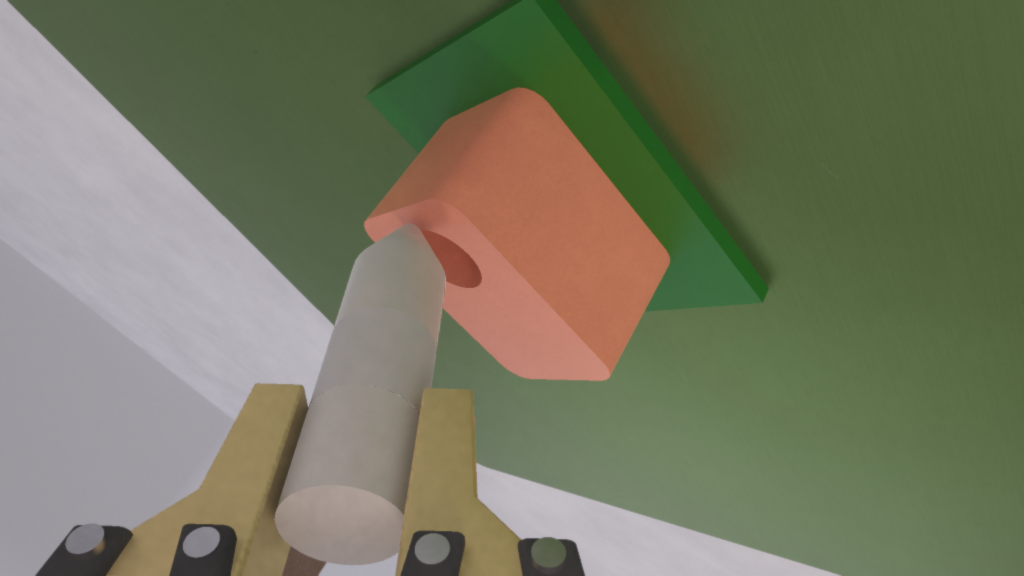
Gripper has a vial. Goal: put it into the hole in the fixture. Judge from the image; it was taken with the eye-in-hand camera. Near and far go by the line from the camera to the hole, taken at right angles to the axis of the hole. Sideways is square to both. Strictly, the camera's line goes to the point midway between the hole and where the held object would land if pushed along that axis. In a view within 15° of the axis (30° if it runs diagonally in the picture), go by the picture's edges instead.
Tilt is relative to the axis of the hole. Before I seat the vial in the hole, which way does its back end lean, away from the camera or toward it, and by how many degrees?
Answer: Toward the camera, by 32 degrees.
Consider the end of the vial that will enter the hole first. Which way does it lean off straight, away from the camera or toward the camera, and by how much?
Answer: Away from the camera, 32°
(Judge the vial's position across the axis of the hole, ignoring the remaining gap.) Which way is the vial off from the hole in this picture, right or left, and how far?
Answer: Left, 10.3 mm
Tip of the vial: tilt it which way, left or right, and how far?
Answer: 14° to the right
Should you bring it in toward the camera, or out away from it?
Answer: Out away from it
